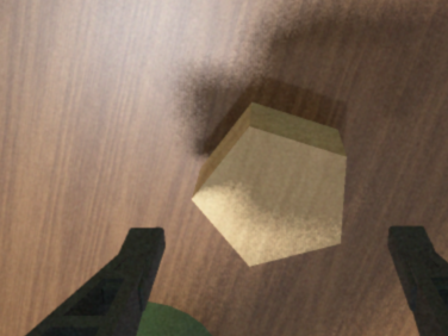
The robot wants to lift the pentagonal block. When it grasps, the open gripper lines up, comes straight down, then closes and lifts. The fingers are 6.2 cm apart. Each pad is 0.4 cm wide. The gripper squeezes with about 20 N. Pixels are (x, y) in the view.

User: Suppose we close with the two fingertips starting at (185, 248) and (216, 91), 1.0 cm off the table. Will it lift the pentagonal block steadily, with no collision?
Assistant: No.
